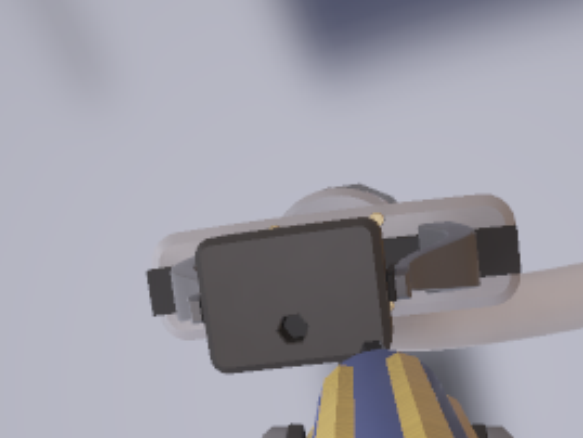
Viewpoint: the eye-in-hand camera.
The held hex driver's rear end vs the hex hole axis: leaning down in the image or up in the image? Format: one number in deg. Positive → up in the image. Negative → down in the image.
0
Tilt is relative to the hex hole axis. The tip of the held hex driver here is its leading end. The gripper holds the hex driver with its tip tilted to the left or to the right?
The tip is tilted to the left.
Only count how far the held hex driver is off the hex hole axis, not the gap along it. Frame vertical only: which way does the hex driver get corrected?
Toward the top
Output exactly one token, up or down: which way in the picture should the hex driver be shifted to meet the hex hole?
up
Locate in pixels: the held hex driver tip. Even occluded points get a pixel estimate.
(373, 354)
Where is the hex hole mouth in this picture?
(293, 329)
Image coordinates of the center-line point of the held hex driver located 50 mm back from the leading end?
(383, 419)
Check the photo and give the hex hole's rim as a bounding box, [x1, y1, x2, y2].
[278, 315, 307, 343]
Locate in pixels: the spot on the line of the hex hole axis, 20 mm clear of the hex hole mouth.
(278, 346)
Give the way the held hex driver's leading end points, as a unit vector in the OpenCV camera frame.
[-0.03, -0.23, 0.97]
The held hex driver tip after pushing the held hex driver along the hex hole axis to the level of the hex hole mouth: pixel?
(375, 344)
